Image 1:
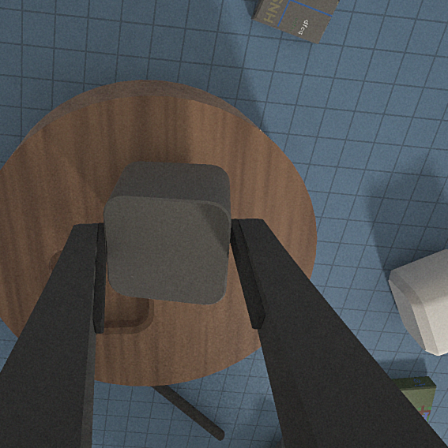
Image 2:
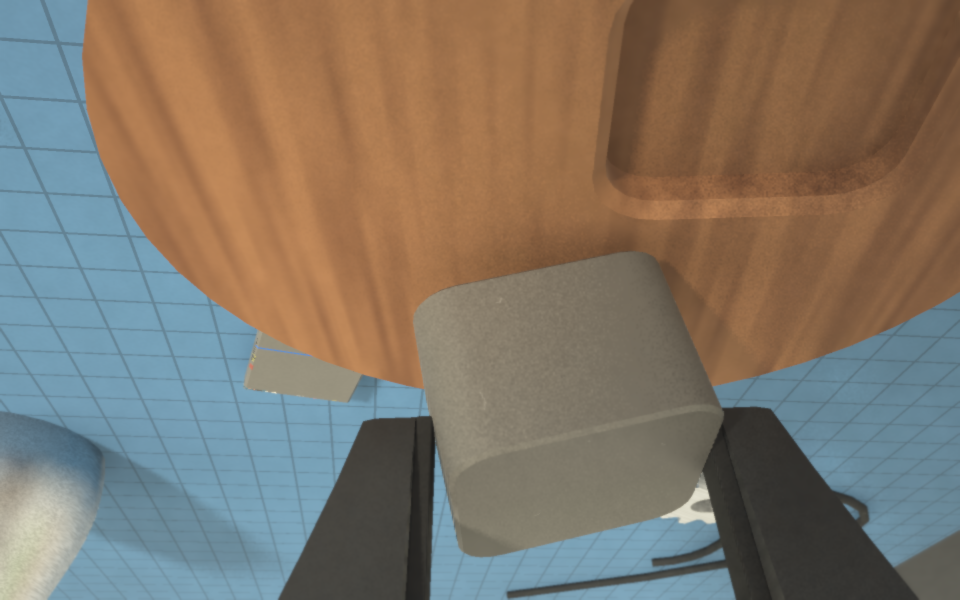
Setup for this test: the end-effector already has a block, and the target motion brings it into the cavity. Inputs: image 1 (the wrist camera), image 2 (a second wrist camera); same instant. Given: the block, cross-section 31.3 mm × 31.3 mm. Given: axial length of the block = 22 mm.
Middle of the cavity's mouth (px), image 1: [99, 292]
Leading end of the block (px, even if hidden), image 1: [174, 209]
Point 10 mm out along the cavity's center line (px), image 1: [98, 312]
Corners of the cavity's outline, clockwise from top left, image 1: [45, 252], [148, 249], [149, 329], [56, 332]
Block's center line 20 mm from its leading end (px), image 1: [166, 248]
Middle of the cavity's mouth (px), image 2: [780, 106]
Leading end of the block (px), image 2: [535, 337]
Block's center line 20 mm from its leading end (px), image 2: [578, 473]
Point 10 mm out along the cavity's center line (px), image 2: [800, 181]
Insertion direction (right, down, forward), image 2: [-0.02, -0.85, 0.53]
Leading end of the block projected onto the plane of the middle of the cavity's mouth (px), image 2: [532, 295]
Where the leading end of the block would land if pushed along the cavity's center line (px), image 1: [171, 200]

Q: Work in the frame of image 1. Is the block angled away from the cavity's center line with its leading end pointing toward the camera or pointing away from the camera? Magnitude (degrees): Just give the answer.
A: Toward, 3 degrees

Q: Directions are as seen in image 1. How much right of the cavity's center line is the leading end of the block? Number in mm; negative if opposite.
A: 24.8

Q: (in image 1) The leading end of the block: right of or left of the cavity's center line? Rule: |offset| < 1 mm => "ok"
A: Right

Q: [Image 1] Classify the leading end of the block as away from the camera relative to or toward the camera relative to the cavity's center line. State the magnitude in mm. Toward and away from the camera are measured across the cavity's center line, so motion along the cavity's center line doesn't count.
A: Toward, 34.8 mm

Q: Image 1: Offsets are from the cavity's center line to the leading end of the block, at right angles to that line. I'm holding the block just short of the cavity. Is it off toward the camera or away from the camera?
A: It's off toward the camera.

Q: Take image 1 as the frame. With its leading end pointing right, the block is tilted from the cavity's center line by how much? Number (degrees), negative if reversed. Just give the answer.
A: 12

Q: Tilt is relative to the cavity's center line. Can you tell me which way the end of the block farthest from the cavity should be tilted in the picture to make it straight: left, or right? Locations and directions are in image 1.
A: Right

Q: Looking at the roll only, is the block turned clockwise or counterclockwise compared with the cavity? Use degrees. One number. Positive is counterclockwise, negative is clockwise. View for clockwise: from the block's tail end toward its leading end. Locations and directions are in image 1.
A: 0

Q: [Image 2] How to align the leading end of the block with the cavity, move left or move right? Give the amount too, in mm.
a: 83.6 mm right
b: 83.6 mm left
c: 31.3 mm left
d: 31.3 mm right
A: d

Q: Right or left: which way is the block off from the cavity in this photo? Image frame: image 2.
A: It's off to the left.
